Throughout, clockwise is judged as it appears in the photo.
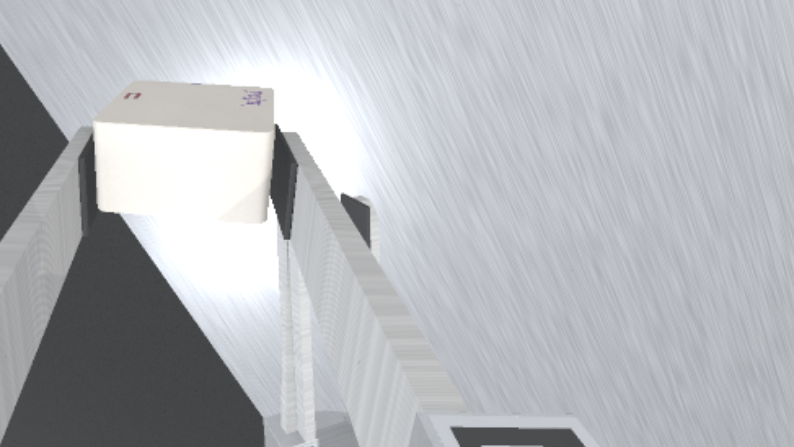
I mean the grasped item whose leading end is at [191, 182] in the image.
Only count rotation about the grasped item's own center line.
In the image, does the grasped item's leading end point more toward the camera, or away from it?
away
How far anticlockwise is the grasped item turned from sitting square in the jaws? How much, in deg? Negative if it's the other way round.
-8
